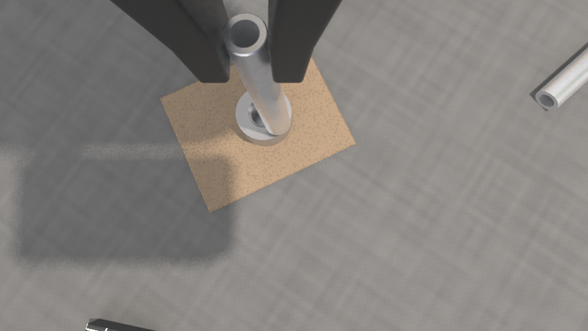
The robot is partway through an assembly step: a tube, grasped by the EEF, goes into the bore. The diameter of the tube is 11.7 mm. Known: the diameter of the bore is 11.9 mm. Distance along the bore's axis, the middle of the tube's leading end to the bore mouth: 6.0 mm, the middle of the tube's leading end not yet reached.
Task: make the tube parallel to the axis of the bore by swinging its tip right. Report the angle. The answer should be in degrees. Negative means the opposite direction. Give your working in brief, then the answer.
Tip at (277, 122)
50 mm back along its center line: (261, 78)
If it were straight, that would be at (267, 80)
The difference has a component of 5.2 px left
At about 3.14 px/mm, that's 5.2 / 3.14 = 1.7 mm
Its rear end leans asin(1.7 / 50) = 2° that way, so its tip points right
Answer: -2
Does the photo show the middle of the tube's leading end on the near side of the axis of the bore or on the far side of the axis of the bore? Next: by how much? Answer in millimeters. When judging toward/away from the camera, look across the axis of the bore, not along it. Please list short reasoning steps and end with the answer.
Tip at (277, 122), bore at (263, 112)
Gap along the axis ≈ 6.0 mm
Pushed straight in, it lands at (278, 125)
Its miss has a component of 16.9 px to the near side
Scale that way ≈ 2.11 px/mm
Offset = 16.9 / 2.11 = 8.0 mm
Answer: Near side, 8.0 mm
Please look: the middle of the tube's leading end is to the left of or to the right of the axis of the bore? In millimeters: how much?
Right, 4.8 mm
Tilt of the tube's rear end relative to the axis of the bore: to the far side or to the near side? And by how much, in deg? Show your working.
If it were straight, the tube would be seen about 16° from end-on
It's seen about 17° from end-on
Its rear end leans 17 - 16 = 1° to the far side, so its tip points to the near side
Answer: Far side, 1°
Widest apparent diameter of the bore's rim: 26 px
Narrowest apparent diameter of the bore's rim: 25 px
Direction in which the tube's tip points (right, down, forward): [0.06, 0.17, 0.98]
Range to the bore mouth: 18.5 cm
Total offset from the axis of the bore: 9.4 mm
